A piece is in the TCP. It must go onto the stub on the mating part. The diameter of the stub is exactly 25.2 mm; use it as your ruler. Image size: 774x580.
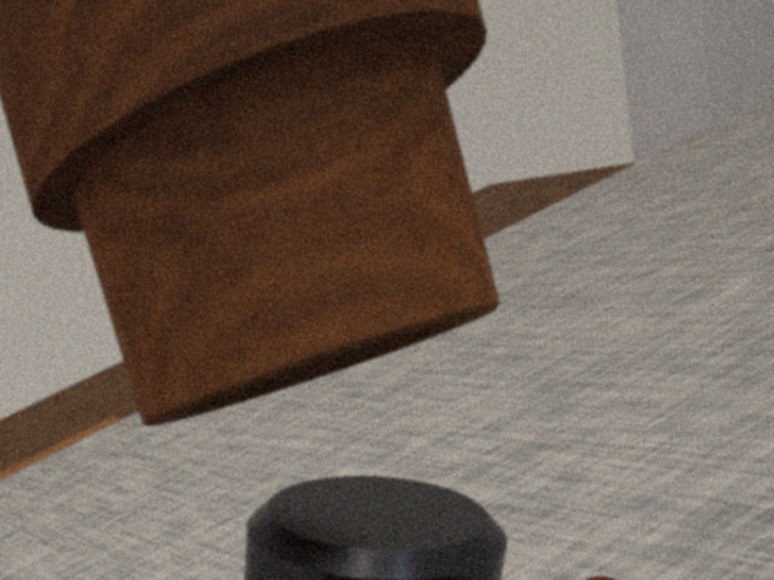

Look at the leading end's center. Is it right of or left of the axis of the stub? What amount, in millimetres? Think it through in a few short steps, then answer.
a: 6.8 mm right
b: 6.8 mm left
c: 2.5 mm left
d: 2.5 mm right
Leading end at [314, 371], stub at [375, 509]
Gap along the axis ≈ 13.3 mm
Pushed straight on, it lands at [305, 504]
Its miss has a component of 70.4 px left
Scale that way ≈ 10.29 px/mm
Offset = 70.4 / 10.29 = 6.8 mm
Answer: b
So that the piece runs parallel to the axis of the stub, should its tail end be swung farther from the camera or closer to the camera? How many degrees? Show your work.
If it were straight, the piece would be seen about 77° from end-on
It's seen about 93° from end-on
Its tail end leans 93 - 77 = 16° farther from the camera, so its leading end points closer to the camera
Answer: Closer, 16°
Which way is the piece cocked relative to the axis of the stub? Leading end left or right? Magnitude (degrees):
Right, 20°
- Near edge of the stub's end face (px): [375, 549]
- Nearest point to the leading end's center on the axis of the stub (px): [389, 374]
